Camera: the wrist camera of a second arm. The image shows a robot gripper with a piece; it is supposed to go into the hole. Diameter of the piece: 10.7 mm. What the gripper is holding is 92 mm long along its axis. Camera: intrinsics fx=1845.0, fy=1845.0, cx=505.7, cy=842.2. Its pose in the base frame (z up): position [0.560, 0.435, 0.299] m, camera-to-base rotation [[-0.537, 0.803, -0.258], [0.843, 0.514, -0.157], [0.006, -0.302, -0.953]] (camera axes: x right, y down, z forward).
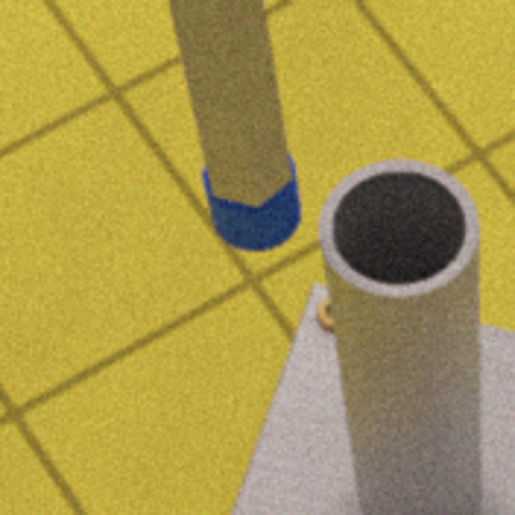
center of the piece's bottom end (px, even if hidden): [257, 218]
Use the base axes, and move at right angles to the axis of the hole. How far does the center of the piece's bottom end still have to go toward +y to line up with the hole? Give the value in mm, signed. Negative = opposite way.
+14.6
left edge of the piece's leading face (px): [221, 223]
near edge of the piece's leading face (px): [261, 249]
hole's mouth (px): [399, 227]
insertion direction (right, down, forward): [-0.01, 0.30, 0.95]
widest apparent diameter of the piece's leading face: 73 px
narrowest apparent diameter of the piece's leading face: 62 px
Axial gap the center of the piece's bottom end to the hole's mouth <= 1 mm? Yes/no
yes
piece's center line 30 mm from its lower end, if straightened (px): [222, 36]
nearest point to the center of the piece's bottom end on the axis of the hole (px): [398, 225]
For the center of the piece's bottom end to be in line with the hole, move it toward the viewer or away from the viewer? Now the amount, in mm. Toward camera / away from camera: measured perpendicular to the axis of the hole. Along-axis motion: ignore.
toward, 3.3 mm
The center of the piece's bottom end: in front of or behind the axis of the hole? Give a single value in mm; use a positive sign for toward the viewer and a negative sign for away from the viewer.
-3.3
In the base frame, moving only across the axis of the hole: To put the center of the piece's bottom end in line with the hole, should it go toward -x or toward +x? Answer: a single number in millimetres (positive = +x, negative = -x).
-8.3
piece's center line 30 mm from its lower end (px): [222, 36]
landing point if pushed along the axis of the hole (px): [258, 220]
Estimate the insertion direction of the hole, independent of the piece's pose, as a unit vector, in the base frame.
[0.00, 0.00, -1.00]
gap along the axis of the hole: 0.4 mm
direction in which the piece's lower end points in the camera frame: [-0.01, 0.30, 0.95]
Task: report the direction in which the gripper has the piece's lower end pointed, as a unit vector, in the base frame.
[0.00, 0.00, -1.00]
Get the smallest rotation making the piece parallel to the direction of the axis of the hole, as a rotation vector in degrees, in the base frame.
[0, 0, 0]
